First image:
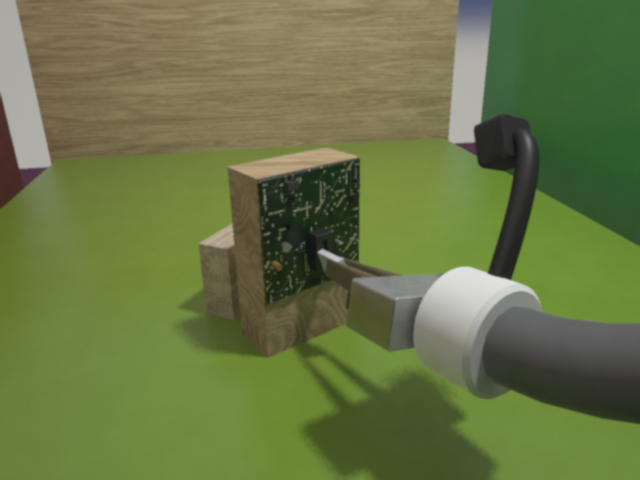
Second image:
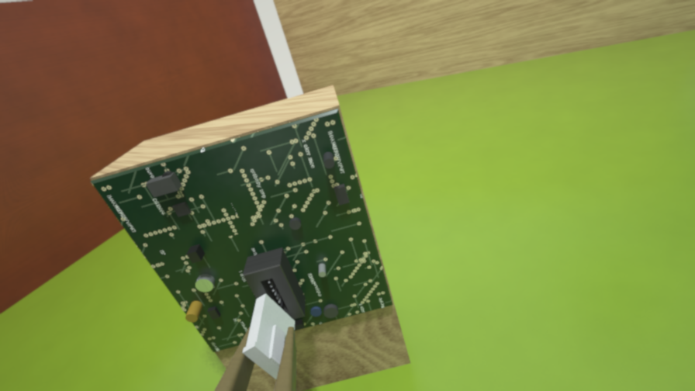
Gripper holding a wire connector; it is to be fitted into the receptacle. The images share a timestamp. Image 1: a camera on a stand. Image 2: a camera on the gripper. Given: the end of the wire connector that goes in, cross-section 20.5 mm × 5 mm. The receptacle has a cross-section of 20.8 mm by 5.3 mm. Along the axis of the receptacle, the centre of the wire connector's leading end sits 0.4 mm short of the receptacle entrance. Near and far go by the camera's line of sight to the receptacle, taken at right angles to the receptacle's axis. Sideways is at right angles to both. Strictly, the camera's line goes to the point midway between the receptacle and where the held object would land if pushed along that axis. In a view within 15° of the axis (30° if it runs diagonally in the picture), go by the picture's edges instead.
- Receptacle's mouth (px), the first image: (324, 252)
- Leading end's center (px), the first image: (323, 260)
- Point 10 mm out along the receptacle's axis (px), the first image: (332, 256)
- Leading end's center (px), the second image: (276, 309)
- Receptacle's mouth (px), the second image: (275, 297)
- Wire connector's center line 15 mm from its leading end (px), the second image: (272, 337)
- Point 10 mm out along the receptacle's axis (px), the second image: (272, 315)
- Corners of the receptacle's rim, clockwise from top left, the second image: (260, 281), (272, 278), (289, 311), (277, 314)
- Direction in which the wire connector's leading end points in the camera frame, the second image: [-0.09, -0.44, 0.90]
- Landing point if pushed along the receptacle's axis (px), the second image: (276, 309)
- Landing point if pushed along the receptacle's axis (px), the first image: (322, 260)
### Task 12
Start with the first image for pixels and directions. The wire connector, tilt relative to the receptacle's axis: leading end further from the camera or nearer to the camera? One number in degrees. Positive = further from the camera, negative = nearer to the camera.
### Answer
1
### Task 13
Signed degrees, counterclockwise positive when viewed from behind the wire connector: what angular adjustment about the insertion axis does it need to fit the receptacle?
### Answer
-18
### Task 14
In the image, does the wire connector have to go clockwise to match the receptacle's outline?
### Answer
Yes.
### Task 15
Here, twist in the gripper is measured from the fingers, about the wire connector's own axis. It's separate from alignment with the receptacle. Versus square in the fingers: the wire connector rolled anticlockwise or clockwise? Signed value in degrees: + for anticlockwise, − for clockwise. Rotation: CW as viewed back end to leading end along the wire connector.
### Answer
32
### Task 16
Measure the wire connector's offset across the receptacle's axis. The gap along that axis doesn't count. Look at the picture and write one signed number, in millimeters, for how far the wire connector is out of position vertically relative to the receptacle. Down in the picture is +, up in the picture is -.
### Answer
+6.8 mm
